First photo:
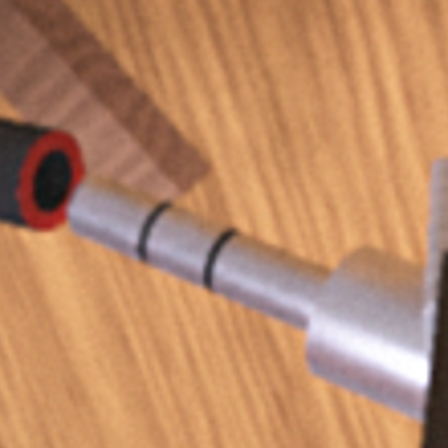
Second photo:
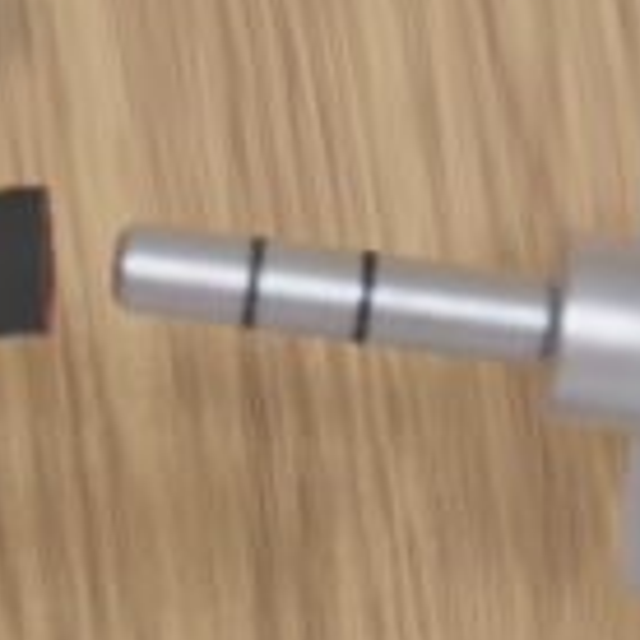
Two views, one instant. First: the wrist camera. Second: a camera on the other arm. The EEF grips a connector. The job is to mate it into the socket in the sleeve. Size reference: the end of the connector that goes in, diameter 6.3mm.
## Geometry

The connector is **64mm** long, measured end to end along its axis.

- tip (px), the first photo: (81, 201)
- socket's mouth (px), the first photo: (52, 181)
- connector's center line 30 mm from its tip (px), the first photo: (344, 311)
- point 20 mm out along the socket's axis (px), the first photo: (223, 220)
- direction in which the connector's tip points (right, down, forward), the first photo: [-0.88, -0.34, 0.34]
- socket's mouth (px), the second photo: (49, 260)
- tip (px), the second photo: (115, 264)
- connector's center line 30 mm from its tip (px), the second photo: (552, 322)
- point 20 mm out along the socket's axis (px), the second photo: (339, 253)
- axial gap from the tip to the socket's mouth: 4.6 mm
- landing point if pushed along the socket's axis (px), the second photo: (47, 266)
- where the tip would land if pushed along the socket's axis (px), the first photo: (43, 192)
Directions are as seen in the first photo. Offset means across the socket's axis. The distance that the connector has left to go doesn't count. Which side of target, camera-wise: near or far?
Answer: Near.
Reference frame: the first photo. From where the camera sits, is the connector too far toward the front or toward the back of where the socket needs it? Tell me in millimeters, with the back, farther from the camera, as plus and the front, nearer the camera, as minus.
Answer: -1.0 mm
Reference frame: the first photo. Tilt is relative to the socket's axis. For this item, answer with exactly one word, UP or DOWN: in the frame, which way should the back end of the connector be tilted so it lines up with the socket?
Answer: UP
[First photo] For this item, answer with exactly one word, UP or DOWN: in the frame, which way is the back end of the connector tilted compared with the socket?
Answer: DOWN
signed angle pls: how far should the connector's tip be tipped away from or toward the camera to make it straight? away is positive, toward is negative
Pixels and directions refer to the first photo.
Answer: +4°
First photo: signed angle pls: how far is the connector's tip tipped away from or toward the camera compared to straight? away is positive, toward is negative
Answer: -4°
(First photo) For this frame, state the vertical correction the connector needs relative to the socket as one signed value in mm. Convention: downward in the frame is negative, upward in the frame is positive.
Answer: +1.3 mm
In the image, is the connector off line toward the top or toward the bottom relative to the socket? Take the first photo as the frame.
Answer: Toward the bottom
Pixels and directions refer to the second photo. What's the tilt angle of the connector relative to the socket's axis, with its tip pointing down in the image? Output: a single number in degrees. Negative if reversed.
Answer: -9
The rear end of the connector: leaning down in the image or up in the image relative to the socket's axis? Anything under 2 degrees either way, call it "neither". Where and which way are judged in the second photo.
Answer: down
